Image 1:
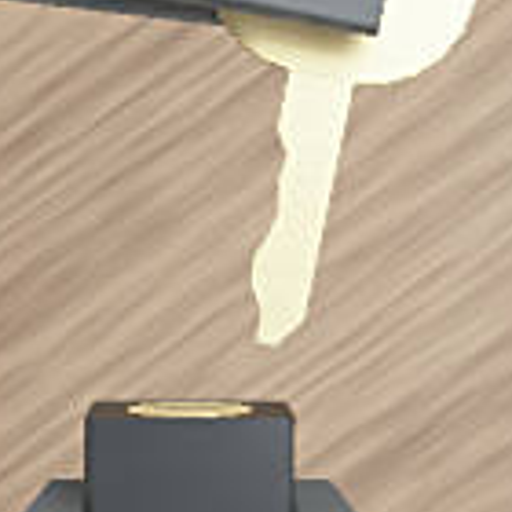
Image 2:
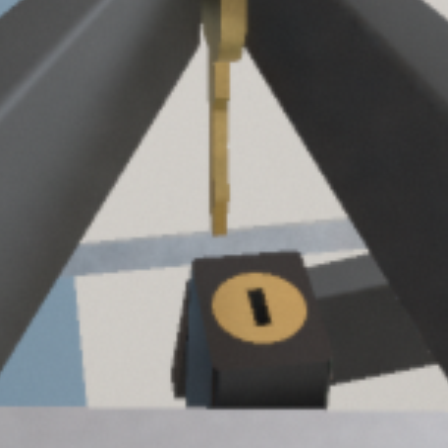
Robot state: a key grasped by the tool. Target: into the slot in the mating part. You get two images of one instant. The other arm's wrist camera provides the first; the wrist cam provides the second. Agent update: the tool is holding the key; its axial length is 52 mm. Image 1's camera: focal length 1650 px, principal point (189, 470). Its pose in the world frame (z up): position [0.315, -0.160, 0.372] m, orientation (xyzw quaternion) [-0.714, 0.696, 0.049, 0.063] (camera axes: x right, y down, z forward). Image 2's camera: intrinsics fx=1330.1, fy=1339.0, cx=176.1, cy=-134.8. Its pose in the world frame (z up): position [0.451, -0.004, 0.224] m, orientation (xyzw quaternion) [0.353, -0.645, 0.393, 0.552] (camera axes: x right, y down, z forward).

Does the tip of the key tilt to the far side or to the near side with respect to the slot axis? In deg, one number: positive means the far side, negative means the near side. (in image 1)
-1
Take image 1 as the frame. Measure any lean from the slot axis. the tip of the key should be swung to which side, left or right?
right
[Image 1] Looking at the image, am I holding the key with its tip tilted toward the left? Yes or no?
Yes
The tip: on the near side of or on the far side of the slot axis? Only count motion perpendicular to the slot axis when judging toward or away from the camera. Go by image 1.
Far side
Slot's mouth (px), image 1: (189, 409)
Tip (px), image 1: (266, 342)
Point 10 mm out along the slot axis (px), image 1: (189, 306)
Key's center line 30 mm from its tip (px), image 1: (328, 38)
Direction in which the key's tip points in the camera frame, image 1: [-0.20, 0.97, 0.14]
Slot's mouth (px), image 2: (259, 307)
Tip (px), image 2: (219, 232)
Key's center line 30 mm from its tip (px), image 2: (218, 19)
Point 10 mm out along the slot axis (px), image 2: (263, 247)
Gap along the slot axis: 6.2 mm
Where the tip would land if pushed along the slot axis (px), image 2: (217, 268)
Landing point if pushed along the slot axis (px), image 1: (265, 404)
